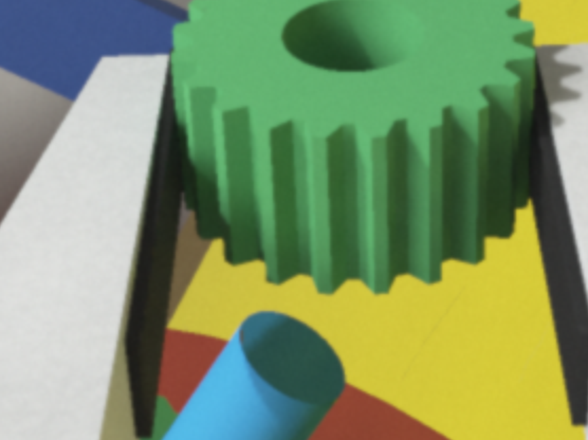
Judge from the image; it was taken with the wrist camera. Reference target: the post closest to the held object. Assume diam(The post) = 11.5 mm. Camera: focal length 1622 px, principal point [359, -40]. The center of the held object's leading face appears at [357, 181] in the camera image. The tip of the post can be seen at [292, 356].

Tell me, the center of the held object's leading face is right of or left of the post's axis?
left

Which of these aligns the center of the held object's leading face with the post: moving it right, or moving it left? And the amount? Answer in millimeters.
right, 4.2 mm

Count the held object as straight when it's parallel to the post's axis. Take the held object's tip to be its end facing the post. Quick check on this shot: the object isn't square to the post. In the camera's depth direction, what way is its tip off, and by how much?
Away from the camera, 14°

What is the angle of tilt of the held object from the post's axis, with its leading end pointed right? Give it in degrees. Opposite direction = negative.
28

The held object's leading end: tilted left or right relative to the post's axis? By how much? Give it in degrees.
right, 28 deg

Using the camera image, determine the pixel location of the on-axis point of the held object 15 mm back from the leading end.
[353, 37]

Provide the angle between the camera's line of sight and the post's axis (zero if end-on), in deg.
55 deg

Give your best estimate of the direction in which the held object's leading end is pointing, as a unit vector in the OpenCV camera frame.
[0.02, 0.88, 0.48]

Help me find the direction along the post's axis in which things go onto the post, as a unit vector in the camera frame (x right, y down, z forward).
[-0.50, 0.78, 0.38]

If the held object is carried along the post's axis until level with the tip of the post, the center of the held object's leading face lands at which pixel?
[251, 336]

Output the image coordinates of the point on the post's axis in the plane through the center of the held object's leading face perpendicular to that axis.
[400, 203]
